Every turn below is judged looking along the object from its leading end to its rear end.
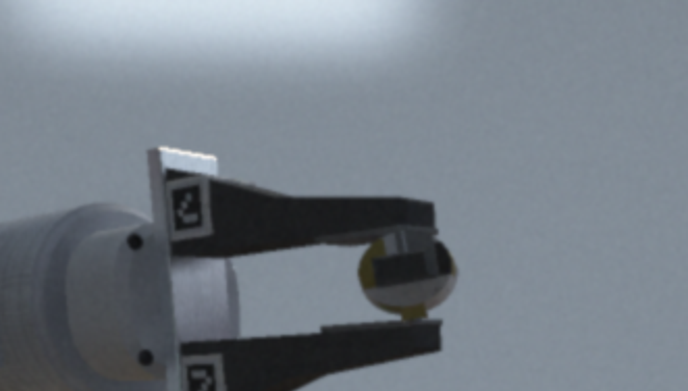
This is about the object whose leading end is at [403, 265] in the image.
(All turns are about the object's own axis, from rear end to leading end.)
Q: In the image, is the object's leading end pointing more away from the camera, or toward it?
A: Toward
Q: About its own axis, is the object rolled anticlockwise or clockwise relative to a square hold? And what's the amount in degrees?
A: 7 degrees anticlockwise
